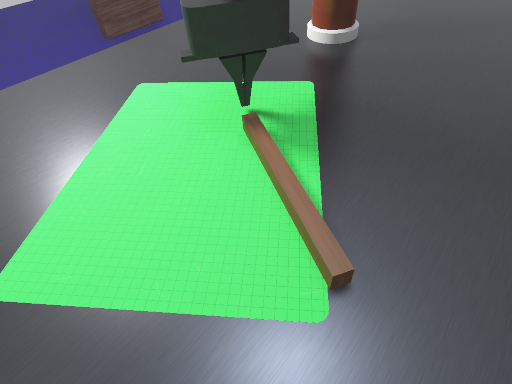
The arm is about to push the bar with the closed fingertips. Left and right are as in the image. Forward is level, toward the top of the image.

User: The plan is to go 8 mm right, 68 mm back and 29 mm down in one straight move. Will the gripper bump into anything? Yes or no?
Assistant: Yes
